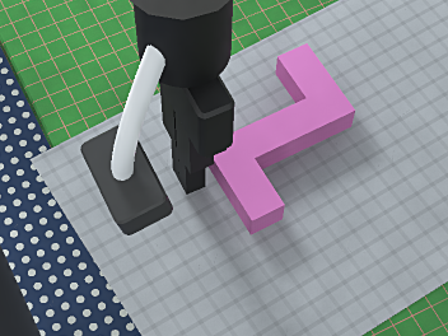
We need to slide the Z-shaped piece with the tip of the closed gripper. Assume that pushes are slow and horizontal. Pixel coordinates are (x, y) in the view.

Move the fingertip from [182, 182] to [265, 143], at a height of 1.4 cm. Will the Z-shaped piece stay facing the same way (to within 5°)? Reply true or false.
true
